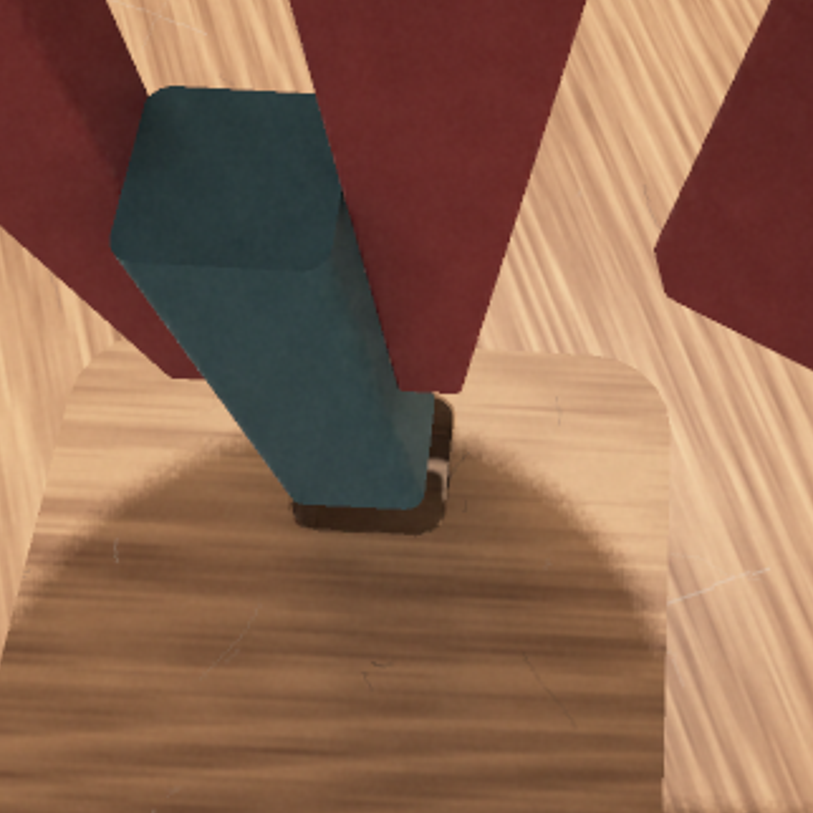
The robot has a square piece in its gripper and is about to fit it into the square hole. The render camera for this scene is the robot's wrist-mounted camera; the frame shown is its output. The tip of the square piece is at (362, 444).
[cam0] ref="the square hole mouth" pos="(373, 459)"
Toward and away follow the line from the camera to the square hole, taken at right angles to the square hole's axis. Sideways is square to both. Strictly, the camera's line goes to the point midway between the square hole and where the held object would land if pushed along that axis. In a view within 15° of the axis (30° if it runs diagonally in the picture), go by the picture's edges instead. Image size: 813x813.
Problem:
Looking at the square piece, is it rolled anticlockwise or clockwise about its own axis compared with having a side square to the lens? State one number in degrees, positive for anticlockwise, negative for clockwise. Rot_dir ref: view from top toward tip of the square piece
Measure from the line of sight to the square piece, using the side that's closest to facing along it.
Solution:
-30
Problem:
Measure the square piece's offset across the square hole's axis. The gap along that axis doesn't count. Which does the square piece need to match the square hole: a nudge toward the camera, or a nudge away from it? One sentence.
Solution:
It needs a nudge toward the camera.
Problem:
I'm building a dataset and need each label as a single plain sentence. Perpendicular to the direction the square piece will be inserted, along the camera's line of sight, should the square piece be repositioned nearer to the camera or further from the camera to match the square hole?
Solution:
It should be repositioned nearer to the camera.
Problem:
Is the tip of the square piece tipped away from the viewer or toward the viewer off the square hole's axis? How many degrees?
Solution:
0°
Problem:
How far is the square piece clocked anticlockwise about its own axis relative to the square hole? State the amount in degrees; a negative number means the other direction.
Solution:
0
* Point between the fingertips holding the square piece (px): (324, 359)
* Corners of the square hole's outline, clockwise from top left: (309, 389), (455, 397), (440, 534), (287, 526)
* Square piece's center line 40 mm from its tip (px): (264, 236)
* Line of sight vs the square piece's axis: 26°
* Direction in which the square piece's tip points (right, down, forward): [-0.03, 0.36, 0.93]
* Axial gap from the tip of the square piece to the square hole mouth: 2.8 mm
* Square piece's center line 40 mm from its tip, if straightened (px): (267, 236)
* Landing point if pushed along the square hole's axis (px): (367, 454)
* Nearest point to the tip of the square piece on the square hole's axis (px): (369, 450)
